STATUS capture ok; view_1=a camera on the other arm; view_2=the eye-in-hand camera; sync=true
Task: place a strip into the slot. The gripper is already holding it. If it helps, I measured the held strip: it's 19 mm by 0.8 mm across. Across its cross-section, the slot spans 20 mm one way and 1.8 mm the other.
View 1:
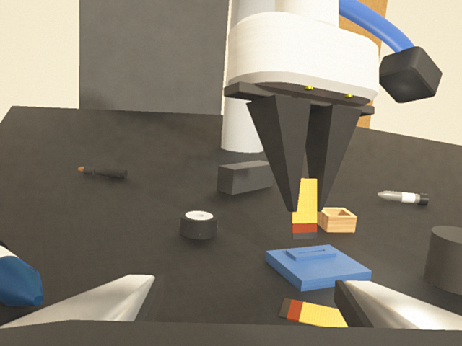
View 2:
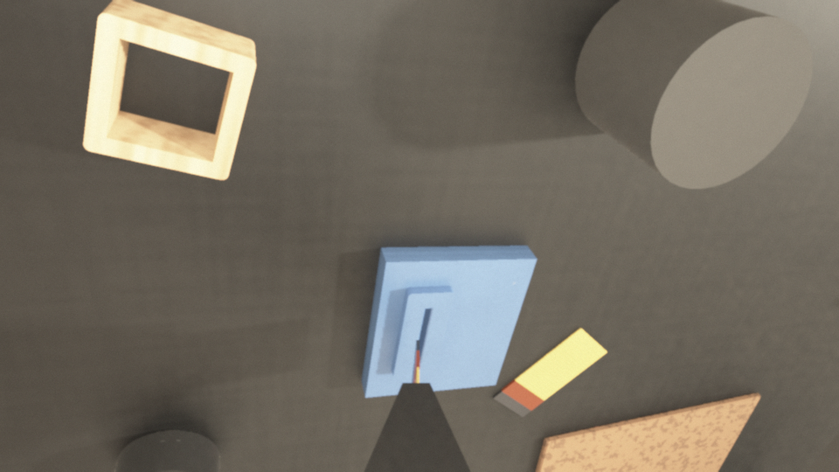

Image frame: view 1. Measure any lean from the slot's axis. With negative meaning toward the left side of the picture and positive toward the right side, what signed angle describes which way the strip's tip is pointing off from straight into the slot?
+7°

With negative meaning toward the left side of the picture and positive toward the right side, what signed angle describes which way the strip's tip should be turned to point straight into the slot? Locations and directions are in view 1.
-7°

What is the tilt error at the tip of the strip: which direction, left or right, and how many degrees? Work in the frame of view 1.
Right, 7°

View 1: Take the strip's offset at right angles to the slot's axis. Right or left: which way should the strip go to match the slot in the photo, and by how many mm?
Right, 5.1 mm

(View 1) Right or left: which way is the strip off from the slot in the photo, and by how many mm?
Left, 5.1 mm

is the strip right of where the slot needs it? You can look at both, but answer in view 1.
no

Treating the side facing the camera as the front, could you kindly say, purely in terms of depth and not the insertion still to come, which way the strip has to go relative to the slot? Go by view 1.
Toward the front

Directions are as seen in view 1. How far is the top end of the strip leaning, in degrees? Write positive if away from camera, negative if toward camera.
+13°

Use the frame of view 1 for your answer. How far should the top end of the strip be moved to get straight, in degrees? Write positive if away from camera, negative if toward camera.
-13°
